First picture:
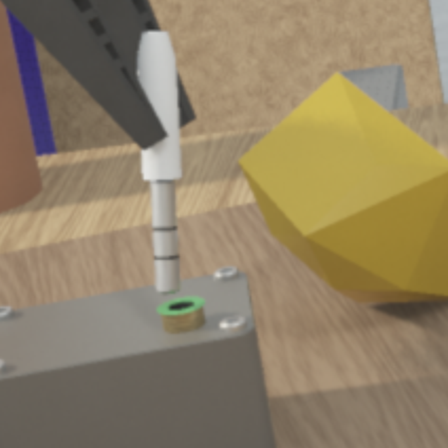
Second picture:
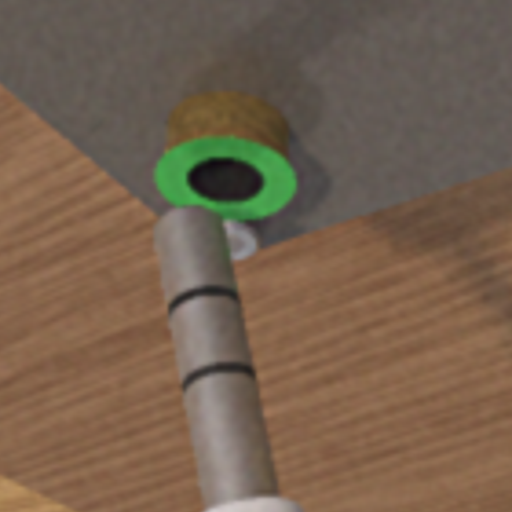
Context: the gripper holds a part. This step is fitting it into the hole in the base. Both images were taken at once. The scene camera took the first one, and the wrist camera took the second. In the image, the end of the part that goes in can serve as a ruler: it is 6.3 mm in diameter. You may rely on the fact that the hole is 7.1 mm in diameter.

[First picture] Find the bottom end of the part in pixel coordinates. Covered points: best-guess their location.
(168, 292)
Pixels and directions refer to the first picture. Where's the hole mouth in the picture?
(181, 306)
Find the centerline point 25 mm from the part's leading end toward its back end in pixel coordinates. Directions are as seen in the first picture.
(163, 197)
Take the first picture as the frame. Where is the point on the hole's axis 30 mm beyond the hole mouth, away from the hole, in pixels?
(161, 197)
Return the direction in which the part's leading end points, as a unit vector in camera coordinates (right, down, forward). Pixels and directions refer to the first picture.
[0.04, 1.00, 0.09]
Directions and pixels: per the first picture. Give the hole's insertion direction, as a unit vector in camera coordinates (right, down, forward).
[0.13, 0.95, 0.28]
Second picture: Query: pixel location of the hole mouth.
(225, 180)
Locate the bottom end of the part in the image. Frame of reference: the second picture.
(187, 219)
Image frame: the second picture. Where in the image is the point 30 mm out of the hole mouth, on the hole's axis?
(209, 481)
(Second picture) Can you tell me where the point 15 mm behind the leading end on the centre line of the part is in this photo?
(215, 365)
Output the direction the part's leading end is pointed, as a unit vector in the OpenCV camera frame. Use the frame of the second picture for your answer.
[-0.20, -0.91, 0.36]
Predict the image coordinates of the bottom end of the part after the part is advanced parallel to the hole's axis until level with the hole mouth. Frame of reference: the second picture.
(190, 173)
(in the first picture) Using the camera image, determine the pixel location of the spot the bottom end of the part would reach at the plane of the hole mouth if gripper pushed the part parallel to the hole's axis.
(171, 310)
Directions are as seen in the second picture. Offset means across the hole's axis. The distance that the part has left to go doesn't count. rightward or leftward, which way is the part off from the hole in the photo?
leftward
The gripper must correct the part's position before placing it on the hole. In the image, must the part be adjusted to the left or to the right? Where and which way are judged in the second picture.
To the right
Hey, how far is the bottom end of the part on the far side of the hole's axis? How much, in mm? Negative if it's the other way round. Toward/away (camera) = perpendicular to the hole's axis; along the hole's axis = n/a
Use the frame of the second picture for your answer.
-0.6
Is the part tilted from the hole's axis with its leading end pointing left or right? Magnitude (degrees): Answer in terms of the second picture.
left, 12.4°
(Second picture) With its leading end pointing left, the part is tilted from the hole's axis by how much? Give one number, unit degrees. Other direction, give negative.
12.4
